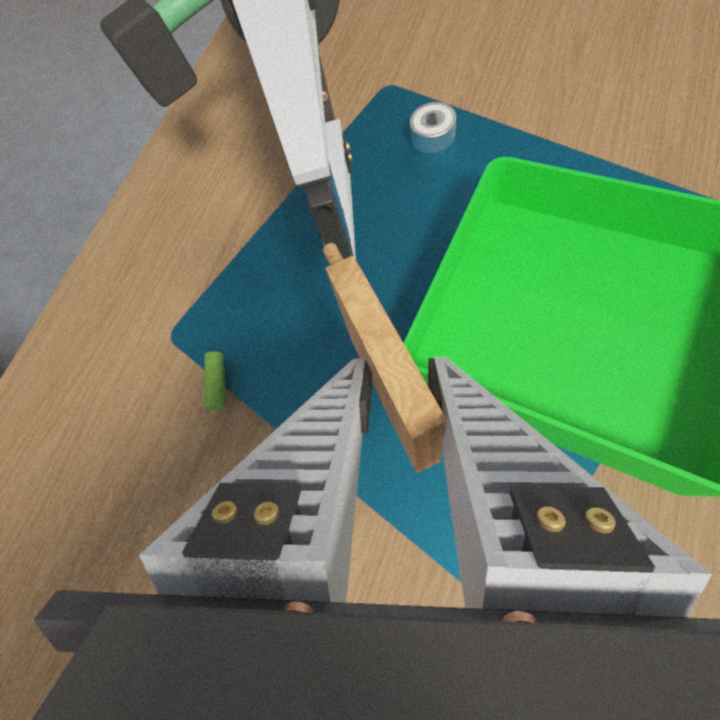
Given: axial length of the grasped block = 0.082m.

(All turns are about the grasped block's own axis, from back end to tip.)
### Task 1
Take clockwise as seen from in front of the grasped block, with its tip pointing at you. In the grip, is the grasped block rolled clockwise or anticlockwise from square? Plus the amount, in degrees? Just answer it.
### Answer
Clockwise, 4 deg

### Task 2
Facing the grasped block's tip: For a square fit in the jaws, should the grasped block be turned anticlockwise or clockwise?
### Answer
Anticlockwise

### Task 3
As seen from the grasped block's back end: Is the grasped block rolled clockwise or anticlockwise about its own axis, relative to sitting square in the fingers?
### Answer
Anticlockwise
